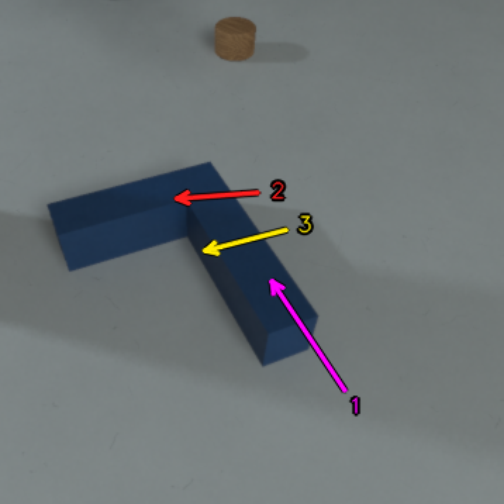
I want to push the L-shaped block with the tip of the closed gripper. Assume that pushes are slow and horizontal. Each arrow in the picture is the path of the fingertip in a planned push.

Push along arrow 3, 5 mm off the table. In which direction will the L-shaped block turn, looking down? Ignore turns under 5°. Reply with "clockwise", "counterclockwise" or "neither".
neither
